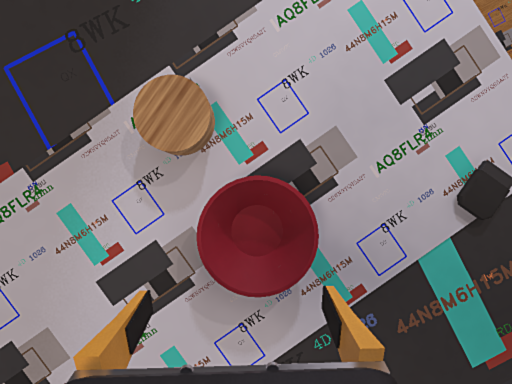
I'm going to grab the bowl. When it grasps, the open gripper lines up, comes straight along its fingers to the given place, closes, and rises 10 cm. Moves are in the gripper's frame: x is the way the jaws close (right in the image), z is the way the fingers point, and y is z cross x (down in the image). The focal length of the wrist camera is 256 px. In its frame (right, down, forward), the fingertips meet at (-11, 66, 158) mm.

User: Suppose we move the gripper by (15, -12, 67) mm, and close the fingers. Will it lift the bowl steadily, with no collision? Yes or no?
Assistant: Yes
